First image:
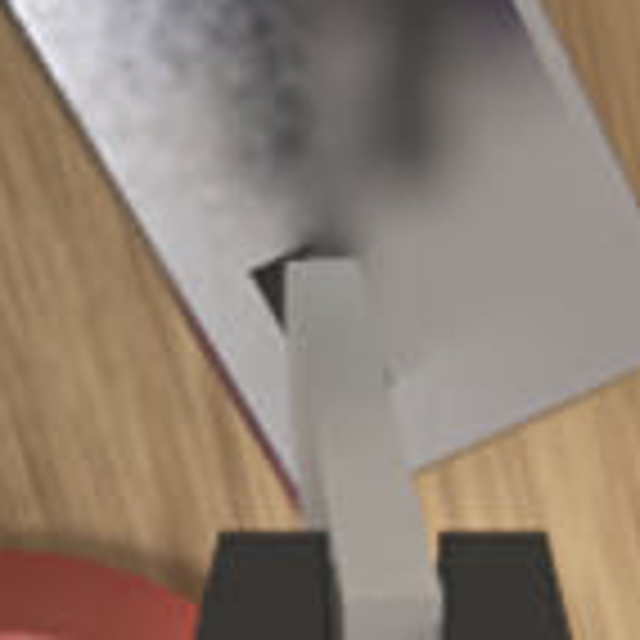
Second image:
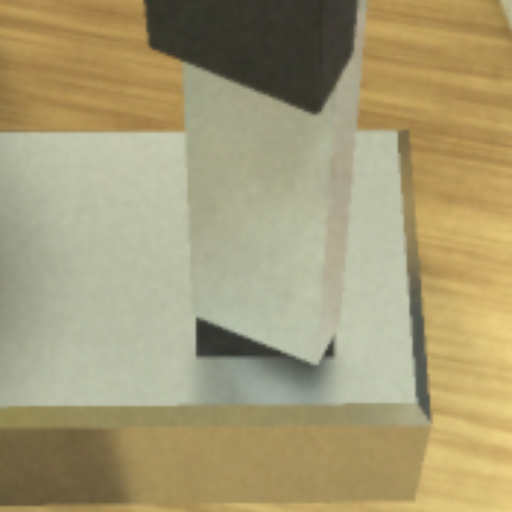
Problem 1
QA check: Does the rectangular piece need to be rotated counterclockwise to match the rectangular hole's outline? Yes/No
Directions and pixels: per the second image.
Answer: Yes

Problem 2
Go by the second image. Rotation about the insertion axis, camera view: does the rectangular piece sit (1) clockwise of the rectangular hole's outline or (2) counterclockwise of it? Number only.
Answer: 1

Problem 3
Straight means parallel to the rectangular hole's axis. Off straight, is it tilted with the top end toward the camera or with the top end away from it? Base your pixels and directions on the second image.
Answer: Top away

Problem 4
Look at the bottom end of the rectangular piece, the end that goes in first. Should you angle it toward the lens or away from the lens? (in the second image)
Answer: away

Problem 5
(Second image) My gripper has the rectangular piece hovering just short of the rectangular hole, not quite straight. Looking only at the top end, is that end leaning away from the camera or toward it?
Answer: Away from the camera.
